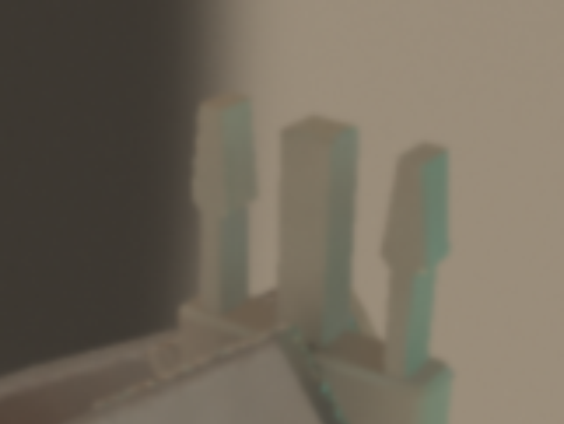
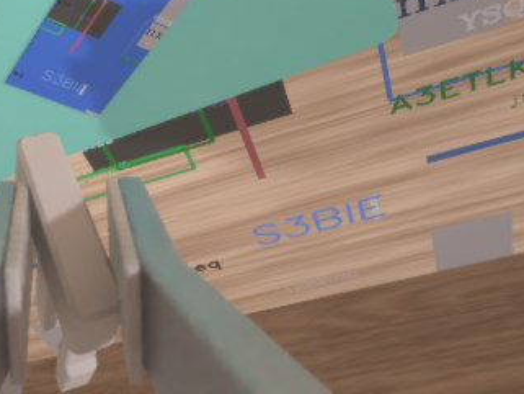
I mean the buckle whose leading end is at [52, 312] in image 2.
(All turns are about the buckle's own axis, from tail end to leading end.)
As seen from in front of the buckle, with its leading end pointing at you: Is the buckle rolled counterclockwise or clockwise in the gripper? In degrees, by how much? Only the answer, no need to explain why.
17° clockwise
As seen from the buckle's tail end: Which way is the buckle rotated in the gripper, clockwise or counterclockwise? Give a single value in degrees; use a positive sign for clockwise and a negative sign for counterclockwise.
-17
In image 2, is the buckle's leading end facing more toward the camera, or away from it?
away
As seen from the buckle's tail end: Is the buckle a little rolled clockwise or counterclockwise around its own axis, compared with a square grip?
counterclockwise
